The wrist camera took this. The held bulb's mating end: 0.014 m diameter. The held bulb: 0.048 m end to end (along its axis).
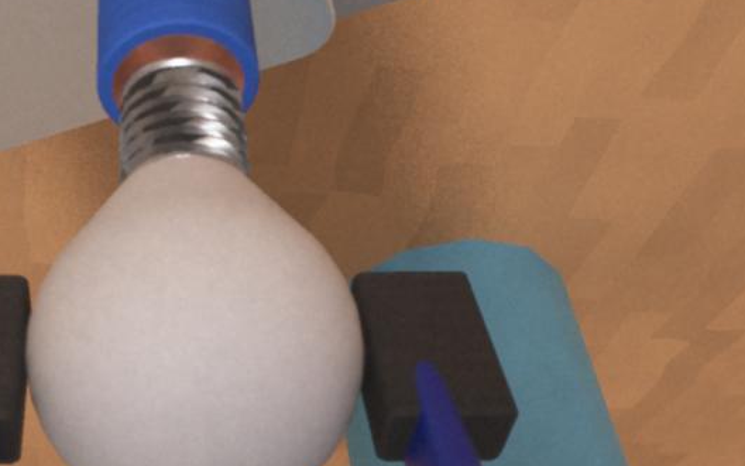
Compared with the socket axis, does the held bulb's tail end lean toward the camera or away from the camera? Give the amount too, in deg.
Away, 5°

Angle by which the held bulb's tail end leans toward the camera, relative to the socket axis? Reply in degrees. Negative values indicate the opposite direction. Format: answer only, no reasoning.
-5

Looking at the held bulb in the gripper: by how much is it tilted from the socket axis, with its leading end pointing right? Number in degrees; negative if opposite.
1
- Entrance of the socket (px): (178, 87)
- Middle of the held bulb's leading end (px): (180, 98)
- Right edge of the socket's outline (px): (244, 82)
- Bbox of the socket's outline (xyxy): [112, 34, 243, 134]
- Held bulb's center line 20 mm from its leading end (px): (187, 247)
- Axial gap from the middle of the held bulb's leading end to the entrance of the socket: 2.2 mm
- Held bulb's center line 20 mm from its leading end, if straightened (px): (188, 237)
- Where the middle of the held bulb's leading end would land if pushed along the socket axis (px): (179, 85)
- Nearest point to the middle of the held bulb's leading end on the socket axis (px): (178, 100)
